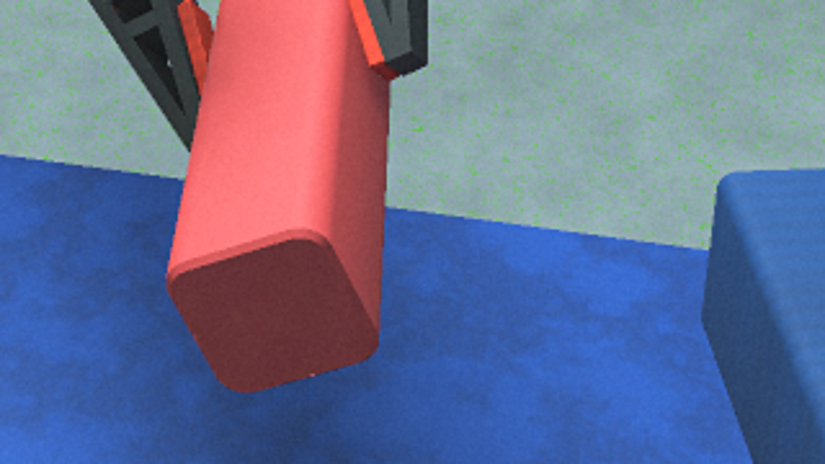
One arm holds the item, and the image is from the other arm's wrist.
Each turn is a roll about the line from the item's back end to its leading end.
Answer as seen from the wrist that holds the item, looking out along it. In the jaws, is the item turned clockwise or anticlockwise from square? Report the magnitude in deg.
5° anticlockwise

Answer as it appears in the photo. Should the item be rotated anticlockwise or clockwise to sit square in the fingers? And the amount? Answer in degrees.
5° anticlockwise

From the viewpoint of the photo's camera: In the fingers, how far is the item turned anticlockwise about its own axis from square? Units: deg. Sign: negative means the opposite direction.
-5
